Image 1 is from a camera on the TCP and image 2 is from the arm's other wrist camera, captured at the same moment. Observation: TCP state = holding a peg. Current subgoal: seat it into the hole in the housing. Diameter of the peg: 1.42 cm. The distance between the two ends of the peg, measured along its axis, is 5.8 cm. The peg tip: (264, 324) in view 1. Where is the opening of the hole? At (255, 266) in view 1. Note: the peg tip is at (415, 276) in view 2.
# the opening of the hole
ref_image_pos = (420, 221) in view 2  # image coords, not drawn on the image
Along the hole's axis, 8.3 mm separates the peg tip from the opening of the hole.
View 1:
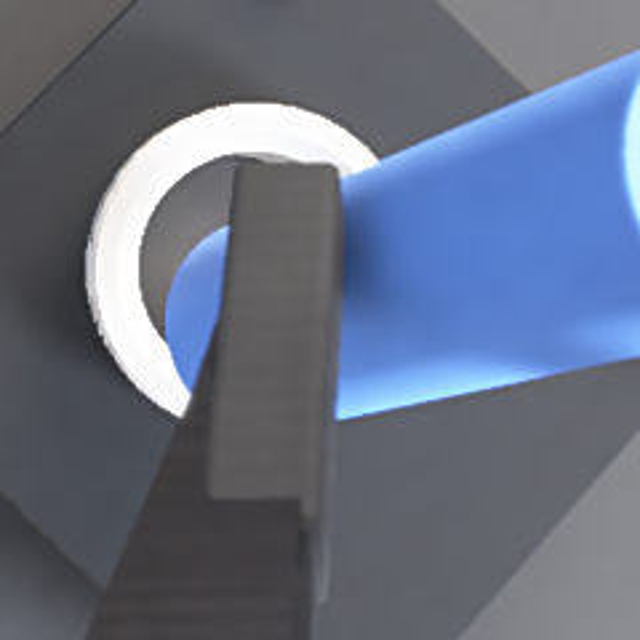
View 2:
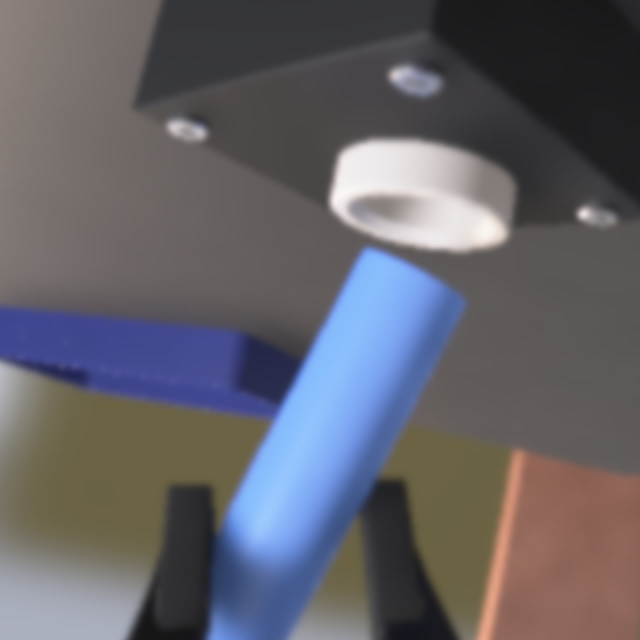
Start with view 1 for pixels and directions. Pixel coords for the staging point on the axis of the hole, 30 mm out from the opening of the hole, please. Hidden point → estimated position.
(313, 281)
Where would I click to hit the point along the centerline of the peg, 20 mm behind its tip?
(393, 284)
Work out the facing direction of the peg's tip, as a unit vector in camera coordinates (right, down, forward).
[-0.47, 0.29, 0.83]
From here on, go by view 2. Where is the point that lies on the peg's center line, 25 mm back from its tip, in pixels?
(322, 456)
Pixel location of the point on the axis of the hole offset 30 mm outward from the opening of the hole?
(378, 451)
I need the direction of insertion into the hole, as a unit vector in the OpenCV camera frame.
[0.20, -0.97, 0.15]
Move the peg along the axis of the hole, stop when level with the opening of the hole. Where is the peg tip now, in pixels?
(426, 213)
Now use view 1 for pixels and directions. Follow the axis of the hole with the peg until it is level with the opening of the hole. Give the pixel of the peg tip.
(250, 318)
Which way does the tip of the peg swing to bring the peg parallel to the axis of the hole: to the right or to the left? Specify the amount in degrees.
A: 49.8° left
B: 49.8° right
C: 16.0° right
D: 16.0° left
C
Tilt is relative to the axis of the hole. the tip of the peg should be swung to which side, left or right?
right
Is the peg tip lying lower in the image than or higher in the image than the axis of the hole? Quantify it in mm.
lower, 3.7 mm
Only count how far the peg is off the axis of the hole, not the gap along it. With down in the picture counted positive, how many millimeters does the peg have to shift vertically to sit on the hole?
-3.7 mm
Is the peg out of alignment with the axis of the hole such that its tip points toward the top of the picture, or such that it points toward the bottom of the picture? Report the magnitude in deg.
down, 9.6°
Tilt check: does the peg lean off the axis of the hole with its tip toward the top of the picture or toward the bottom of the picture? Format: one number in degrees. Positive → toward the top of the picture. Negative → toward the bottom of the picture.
-9.6
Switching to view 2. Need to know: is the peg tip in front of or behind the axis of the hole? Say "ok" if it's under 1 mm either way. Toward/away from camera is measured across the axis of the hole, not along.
in front
